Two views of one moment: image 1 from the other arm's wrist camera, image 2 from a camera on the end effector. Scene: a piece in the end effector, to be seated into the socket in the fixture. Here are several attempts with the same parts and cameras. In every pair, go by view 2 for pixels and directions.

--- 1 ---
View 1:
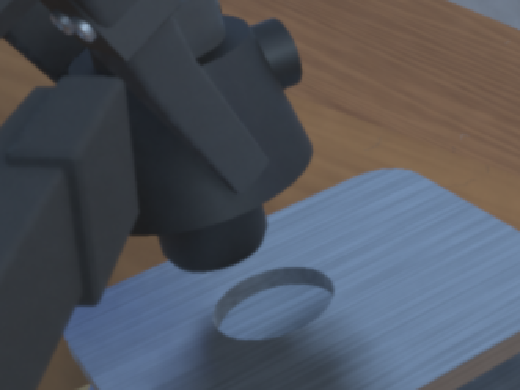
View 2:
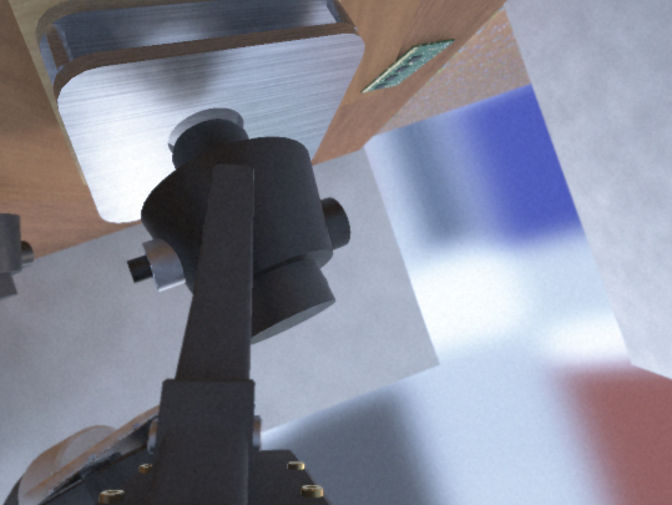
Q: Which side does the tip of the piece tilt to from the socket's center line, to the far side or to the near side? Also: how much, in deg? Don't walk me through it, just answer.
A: 0.0°
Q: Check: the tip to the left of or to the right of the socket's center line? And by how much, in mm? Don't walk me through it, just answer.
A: 1 mm left
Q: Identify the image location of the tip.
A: (207, 141)
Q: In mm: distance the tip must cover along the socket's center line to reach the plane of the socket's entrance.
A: 13 mm

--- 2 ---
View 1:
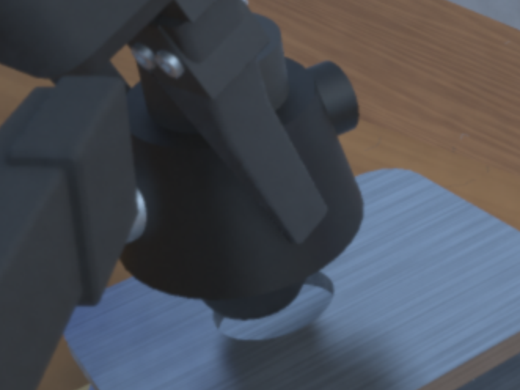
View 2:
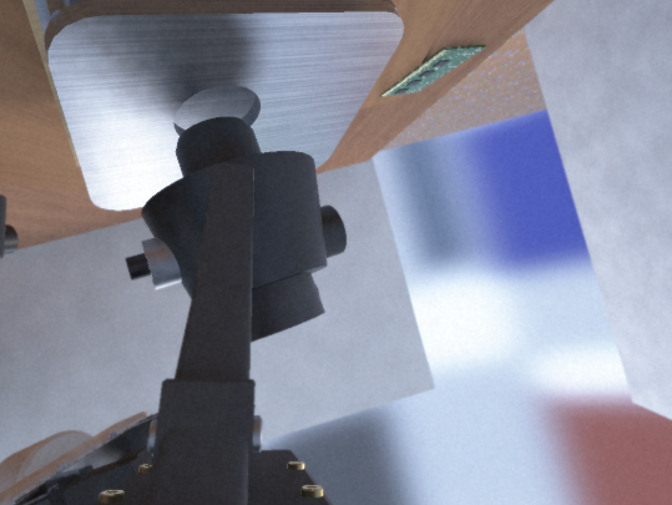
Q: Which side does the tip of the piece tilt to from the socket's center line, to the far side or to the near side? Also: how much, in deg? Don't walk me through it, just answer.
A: 9.0° to the near side
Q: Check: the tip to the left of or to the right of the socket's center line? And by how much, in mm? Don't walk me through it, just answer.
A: 4 mm left
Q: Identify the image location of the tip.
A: (212, 135)
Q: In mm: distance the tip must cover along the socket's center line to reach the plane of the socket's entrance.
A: 7 mm

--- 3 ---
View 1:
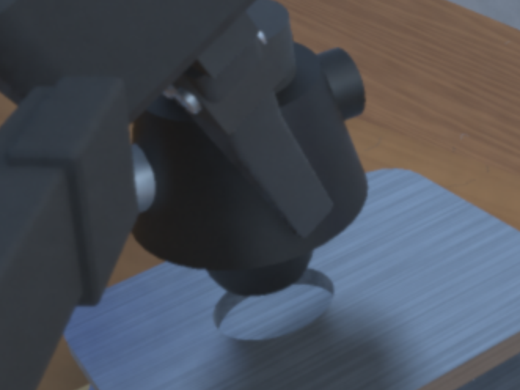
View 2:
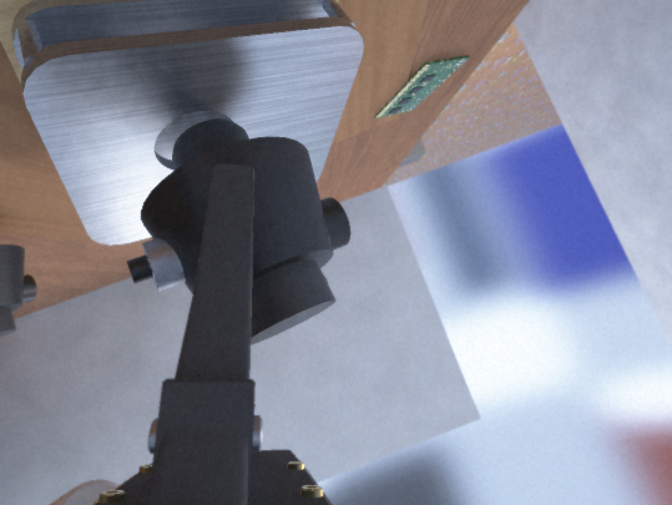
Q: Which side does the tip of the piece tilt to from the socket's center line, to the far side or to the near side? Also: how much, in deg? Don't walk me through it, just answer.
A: 7.9° to the near side
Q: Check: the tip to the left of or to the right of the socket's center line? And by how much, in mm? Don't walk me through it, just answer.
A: 3 mm right
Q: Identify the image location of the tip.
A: (207, 141)
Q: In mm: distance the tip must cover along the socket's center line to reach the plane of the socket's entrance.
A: 6 mm

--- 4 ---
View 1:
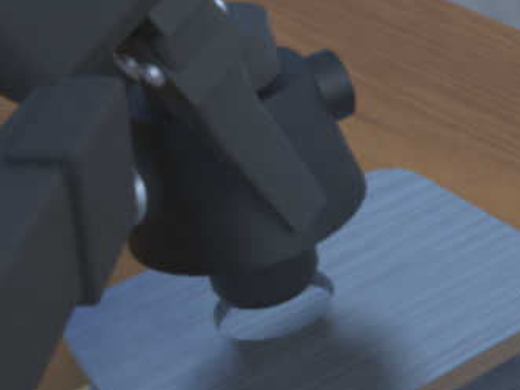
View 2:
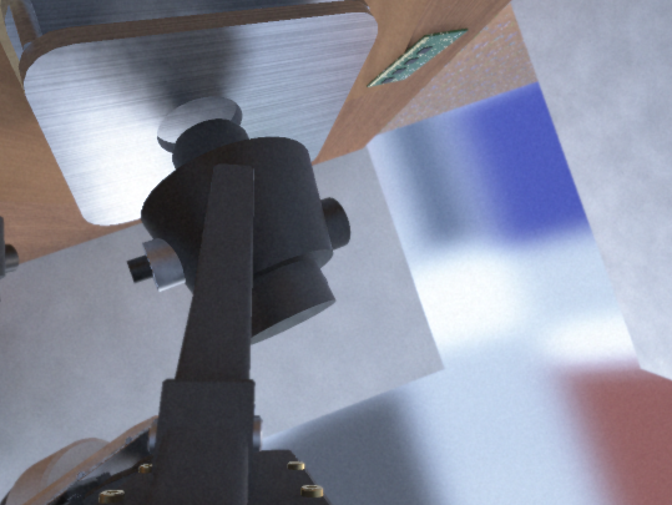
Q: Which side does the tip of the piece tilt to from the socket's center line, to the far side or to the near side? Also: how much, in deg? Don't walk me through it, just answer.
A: 0.0°
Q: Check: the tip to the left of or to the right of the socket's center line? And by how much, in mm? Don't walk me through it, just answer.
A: 0 mm
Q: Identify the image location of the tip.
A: (207, 141)
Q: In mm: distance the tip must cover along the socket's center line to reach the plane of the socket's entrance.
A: 6 mm

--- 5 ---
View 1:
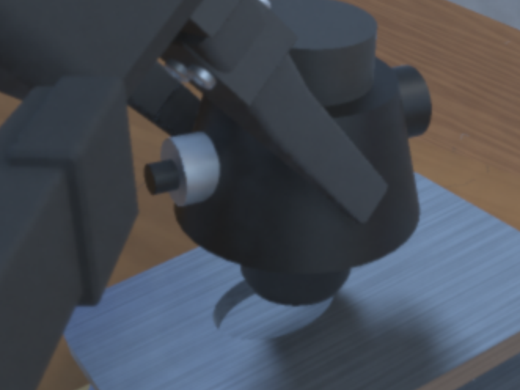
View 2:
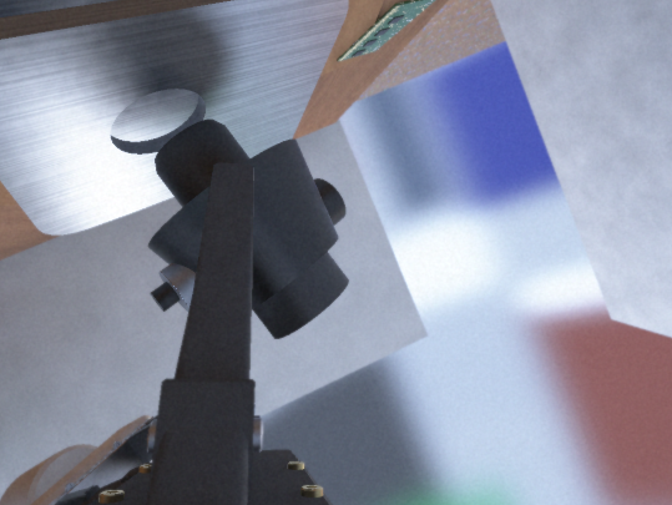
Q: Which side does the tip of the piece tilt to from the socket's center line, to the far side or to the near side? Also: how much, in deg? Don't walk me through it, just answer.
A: 12.4° to the near side
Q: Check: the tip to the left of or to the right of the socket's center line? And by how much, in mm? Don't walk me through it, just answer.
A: 4 mm right
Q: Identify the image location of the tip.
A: (186, 142)
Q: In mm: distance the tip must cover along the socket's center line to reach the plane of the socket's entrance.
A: 6 mm
